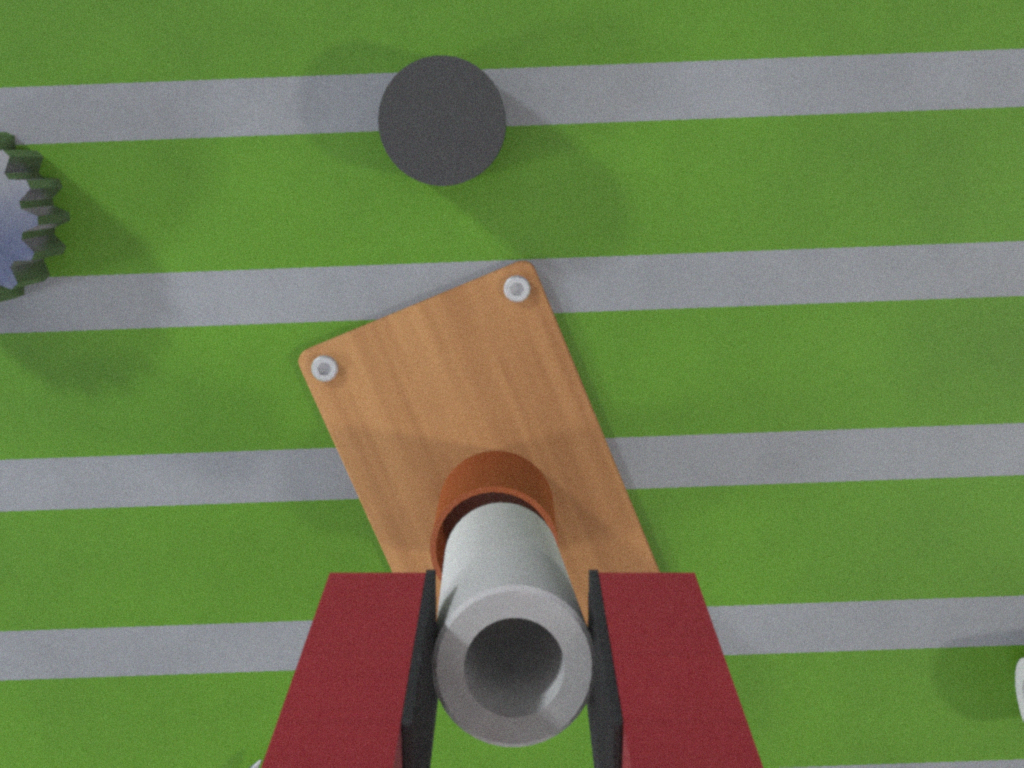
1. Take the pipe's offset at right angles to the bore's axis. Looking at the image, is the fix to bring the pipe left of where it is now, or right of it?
The fix is to bring it left.
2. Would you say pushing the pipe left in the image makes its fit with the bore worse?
No
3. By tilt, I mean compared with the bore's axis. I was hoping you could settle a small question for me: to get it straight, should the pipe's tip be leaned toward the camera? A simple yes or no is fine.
Yes
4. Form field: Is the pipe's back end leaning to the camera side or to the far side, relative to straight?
The back end leans 7.4° to the camera side.
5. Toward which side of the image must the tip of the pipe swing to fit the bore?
Right
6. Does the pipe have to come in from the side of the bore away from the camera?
No
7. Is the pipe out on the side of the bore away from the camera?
No
